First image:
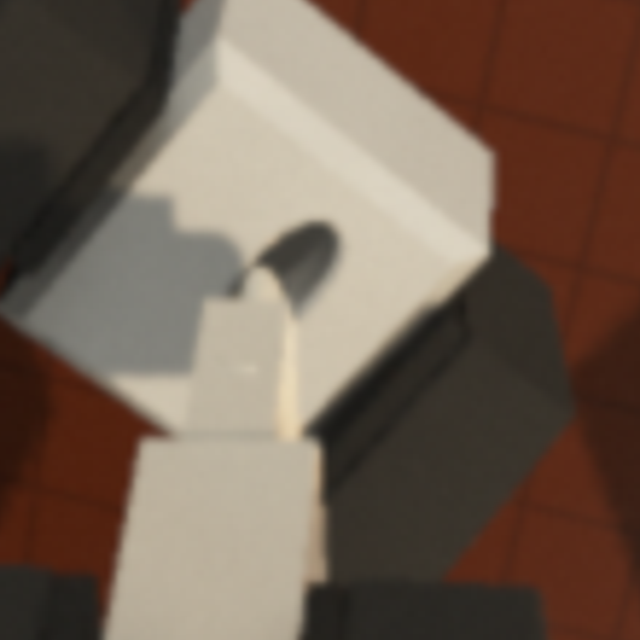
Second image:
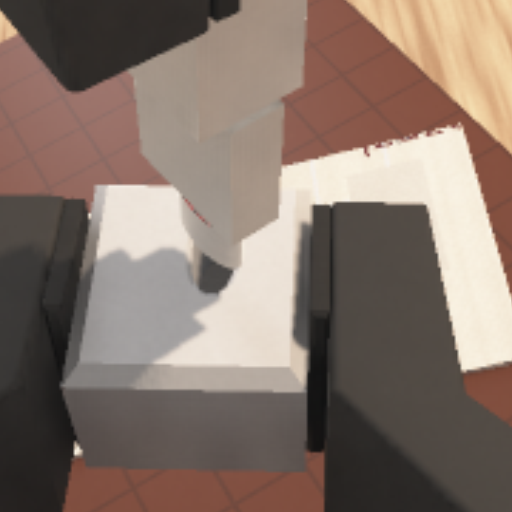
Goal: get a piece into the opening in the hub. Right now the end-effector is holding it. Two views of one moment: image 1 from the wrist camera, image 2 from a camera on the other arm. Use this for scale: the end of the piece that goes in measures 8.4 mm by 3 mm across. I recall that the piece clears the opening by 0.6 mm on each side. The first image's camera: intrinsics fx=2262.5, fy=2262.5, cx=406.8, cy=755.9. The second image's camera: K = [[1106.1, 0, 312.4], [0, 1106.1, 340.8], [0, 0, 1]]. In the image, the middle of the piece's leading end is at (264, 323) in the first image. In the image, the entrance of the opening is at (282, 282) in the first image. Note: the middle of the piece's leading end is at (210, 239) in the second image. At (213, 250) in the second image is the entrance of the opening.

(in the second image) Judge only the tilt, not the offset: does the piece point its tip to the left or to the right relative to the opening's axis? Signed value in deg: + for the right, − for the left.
-2
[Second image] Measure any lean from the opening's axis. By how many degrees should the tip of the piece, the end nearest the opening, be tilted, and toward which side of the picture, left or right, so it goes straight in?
2° to the right
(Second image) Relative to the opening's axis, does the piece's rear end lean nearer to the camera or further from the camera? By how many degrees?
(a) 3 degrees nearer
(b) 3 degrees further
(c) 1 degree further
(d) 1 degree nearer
a
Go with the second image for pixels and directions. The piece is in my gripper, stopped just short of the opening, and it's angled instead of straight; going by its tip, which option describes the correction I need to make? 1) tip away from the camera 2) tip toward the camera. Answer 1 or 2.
2
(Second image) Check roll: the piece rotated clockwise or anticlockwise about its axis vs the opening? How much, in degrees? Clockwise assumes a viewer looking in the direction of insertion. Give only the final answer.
Anticlockwise, 41 degrees
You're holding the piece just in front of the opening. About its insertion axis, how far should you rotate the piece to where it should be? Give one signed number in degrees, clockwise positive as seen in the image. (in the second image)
+41°
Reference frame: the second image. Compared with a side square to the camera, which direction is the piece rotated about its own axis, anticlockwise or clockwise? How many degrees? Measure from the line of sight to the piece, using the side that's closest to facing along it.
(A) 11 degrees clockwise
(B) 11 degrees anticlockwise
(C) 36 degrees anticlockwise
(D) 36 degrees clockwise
C
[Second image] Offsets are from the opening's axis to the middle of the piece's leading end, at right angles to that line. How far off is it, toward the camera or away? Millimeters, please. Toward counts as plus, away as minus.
+1.4 mm
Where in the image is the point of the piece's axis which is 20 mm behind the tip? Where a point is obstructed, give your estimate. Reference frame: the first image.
(237, 519)
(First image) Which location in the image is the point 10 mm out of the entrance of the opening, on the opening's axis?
(269, 362)
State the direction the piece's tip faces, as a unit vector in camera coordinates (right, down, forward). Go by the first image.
[0.03, -0.68, 0.73]
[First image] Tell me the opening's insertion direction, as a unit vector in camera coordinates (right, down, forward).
[0.03, -0.64, 0.77]
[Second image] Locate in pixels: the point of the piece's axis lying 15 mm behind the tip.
(207, 121)
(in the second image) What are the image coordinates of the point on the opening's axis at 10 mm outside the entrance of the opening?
(207, 175)
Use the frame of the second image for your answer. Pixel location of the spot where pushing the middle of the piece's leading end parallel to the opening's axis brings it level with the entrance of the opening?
(213, 262)
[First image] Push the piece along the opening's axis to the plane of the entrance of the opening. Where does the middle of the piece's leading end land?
(268, 297)
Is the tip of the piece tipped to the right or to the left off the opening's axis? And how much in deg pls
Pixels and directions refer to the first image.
Left, 1 degree
